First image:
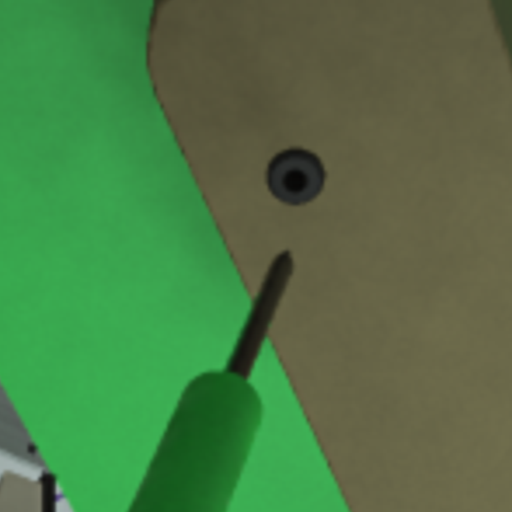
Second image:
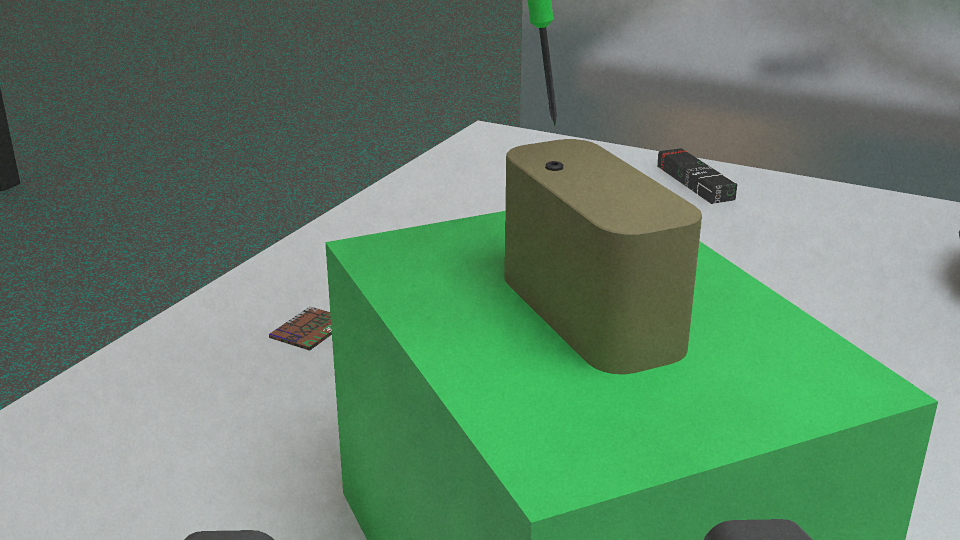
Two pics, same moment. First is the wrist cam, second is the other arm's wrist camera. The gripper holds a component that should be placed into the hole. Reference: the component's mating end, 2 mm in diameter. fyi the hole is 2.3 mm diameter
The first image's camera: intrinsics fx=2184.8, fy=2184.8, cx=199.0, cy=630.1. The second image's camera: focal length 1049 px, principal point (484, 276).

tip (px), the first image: (288, 251)
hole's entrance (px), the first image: (295, 181)
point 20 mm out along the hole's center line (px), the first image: (289, 296)
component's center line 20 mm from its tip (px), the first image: (243, 356)
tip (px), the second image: (554, 125)
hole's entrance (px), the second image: (554, 163)
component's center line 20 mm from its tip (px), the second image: (545, 53)
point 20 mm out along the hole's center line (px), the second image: (557, 94)
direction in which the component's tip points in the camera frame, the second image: [0.15, 0.92, 0.37]
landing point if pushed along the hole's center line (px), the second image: (553, 164)
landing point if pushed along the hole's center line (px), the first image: (291, 187)
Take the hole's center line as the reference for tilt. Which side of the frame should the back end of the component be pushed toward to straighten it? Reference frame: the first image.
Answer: Right
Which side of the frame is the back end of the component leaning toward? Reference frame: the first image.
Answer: Left
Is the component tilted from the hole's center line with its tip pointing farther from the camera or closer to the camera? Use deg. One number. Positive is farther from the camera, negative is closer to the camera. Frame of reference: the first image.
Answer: +5
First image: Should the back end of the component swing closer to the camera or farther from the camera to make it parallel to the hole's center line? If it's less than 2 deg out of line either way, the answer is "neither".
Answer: farther
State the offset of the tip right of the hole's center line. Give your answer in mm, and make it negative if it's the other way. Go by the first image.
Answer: 0
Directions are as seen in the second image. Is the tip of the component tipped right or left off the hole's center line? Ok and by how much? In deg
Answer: 9 deg right
